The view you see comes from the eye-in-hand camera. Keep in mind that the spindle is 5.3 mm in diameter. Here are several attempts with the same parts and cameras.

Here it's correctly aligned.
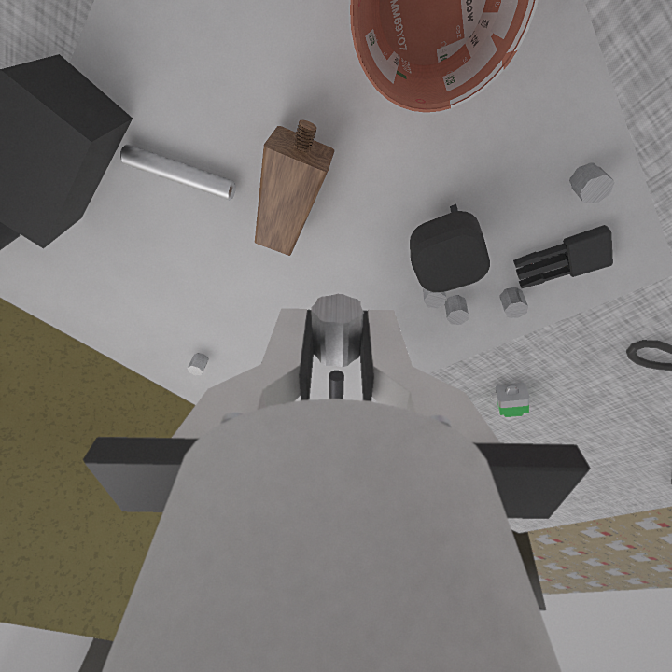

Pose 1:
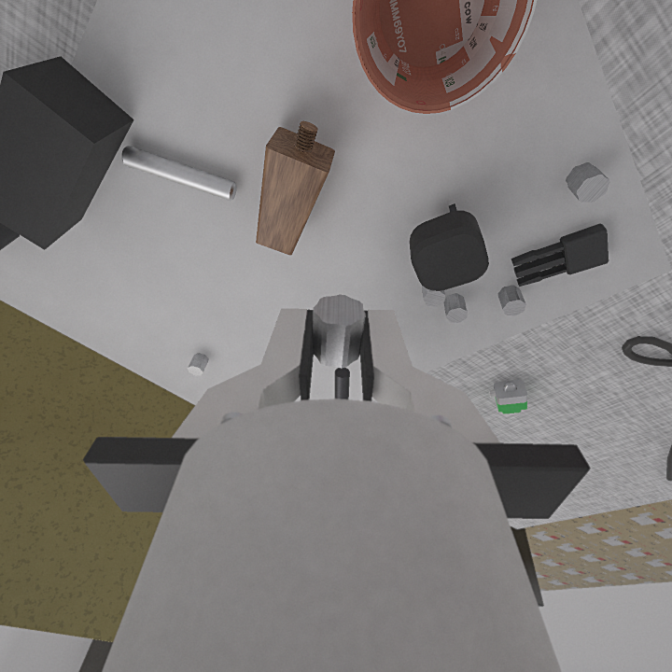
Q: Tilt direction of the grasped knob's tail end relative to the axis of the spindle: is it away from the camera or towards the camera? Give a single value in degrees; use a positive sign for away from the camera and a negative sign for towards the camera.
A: -2

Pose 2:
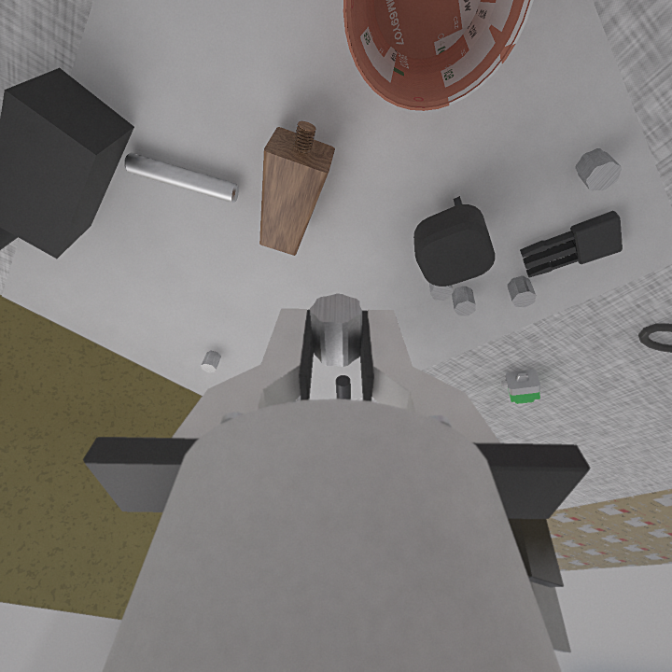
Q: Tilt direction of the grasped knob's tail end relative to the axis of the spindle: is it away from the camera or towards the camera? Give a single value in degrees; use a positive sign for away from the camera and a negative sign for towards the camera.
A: 2

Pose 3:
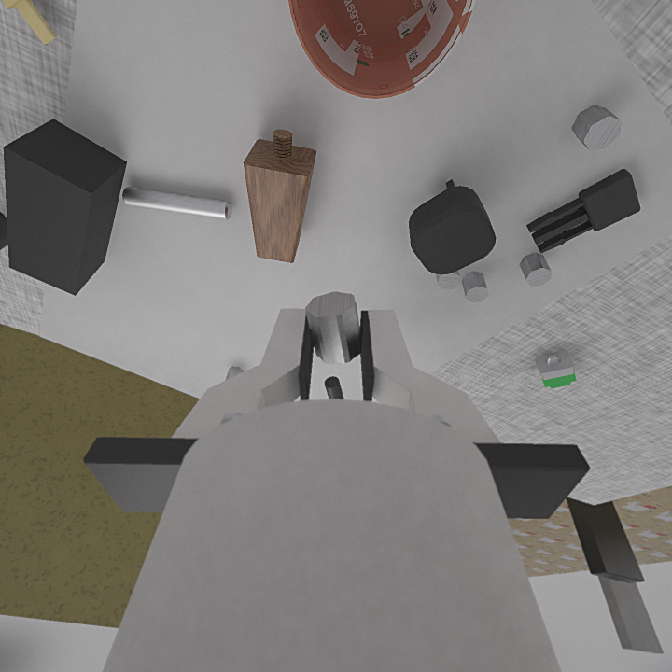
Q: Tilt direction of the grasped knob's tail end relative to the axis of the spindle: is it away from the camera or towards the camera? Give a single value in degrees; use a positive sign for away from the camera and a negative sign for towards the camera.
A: 6

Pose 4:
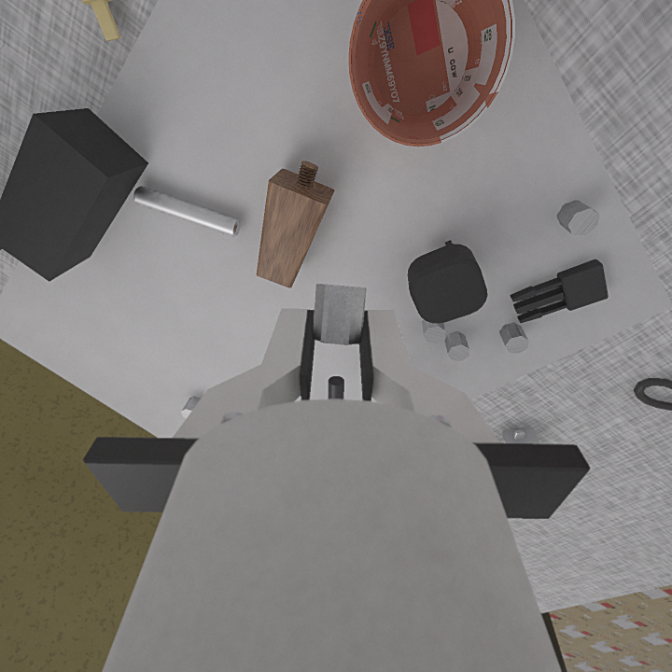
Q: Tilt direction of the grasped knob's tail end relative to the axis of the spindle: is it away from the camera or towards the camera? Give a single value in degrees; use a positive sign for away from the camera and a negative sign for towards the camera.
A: 21

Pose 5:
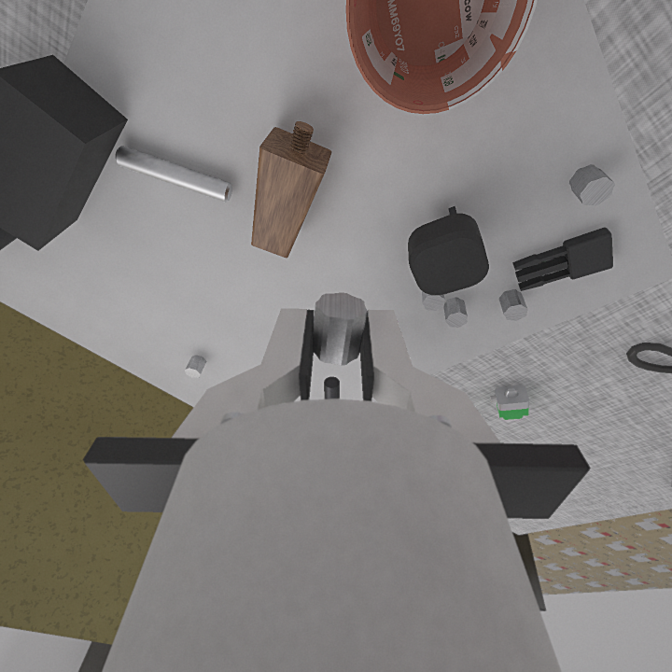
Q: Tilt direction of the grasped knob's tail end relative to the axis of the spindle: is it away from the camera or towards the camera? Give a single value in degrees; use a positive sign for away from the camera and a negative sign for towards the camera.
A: 3

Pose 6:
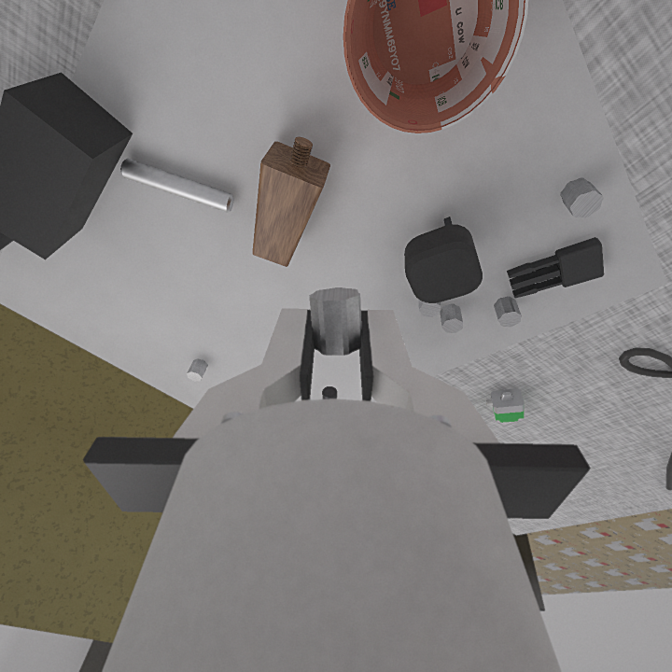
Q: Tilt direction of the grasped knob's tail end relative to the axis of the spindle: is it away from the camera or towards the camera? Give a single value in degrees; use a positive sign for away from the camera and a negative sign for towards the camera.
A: 18

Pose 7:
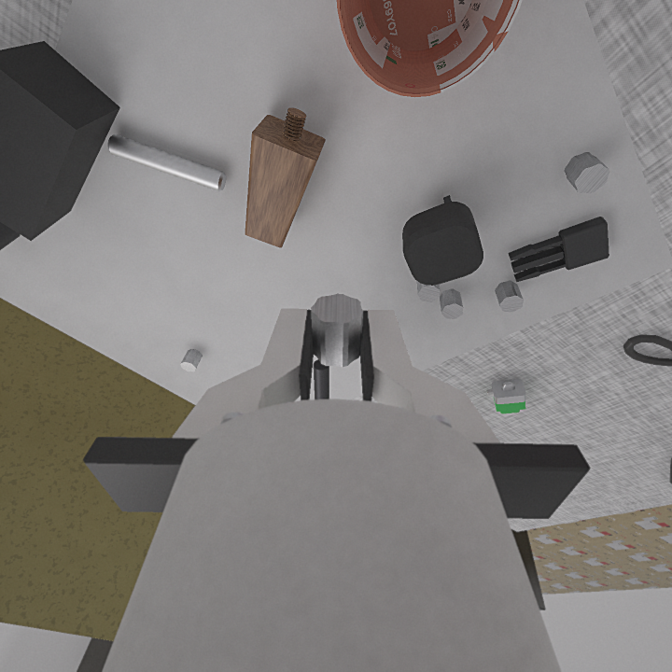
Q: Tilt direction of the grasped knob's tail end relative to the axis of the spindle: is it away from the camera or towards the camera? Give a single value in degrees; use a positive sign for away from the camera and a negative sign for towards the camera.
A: 0
